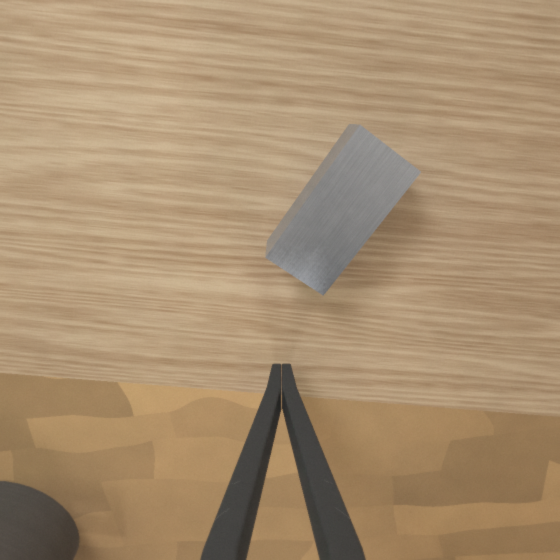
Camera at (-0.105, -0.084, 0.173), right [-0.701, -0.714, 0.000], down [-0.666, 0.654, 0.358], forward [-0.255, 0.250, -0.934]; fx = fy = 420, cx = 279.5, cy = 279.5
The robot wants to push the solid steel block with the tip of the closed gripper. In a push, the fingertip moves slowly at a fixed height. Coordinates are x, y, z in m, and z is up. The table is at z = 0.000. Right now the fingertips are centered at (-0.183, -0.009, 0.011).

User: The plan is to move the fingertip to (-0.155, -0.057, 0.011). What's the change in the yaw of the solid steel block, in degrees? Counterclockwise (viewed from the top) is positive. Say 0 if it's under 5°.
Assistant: 0
